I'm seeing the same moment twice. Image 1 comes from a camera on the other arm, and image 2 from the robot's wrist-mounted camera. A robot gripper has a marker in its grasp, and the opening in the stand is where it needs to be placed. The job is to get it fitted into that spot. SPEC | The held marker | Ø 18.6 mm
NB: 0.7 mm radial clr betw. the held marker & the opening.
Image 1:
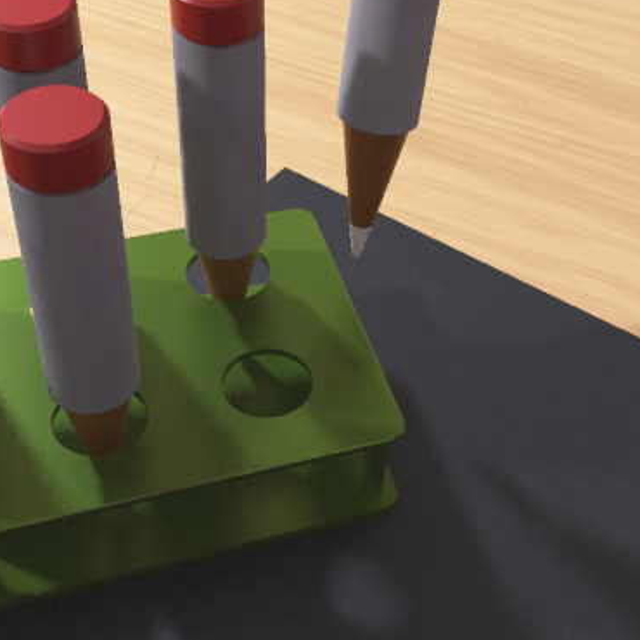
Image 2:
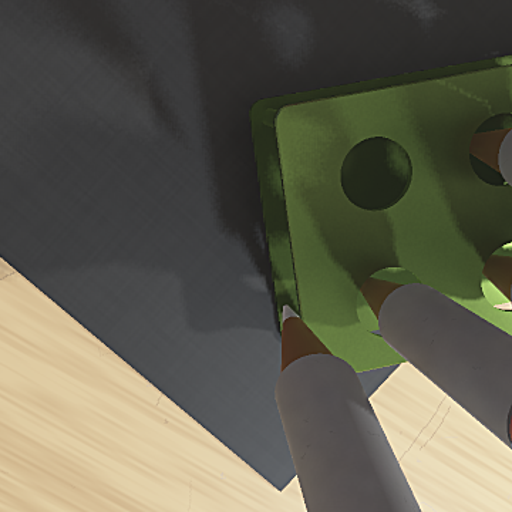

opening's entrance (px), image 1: [267, 382]
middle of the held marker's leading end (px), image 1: [356, 255]
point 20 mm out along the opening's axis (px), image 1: [266, 318]
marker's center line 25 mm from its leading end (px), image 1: [370, 163]
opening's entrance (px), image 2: [376, 174]
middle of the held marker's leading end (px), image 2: [286, 308]
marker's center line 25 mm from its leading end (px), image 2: [305, 360]
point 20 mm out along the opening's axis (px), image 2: [411, 186]
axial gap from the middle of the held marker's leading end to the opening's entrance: 2.9 mm
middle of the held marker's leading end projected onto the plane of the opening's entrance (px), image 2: [283, 304]
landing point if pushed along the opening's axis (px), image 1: [355, 264]

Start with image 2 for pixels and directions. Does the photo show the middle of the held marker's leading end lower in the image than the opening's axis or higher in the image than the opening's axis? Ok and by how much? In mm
35.0 mm lower

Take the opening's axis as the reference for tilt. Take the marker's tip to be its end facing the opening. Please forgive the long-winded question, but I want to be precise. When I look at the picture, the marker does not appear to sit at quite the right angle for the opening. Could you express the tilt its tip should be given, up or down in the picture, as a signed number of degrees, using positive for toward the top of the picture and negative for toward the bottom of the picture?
-10°

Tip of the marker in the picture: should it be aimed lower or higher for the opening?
lower

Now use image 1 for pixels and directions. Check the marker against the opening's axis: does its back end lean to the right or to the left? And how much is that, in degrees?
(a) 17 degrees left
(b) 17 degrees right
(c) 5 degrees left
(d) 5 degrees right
d

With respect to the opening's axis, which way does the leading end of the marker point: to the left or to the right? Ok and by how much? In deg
5 degrees left
